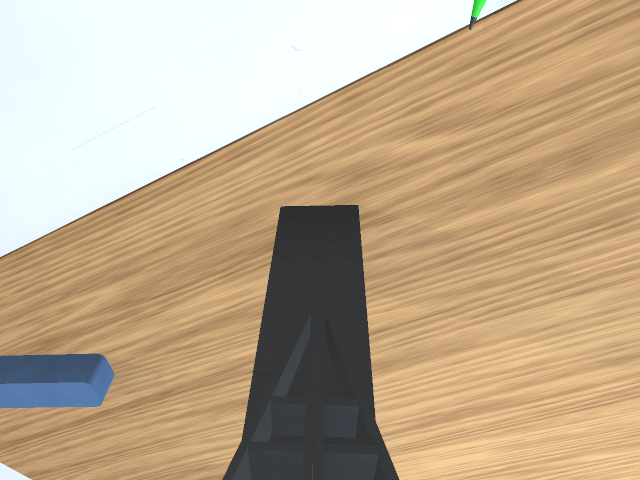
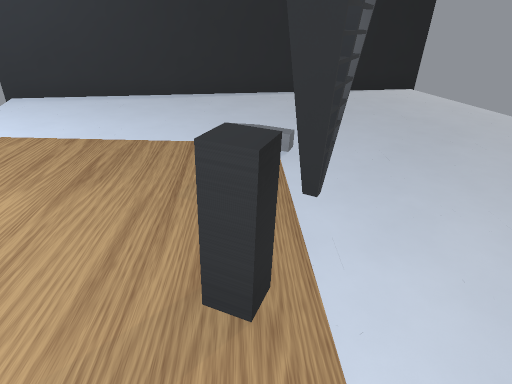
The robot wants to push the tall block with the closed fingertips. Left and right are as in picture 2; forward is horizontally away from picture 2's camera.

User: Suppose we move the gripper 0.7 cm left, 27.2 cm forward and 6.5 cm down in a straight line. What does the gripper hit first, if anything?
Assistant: Nothing
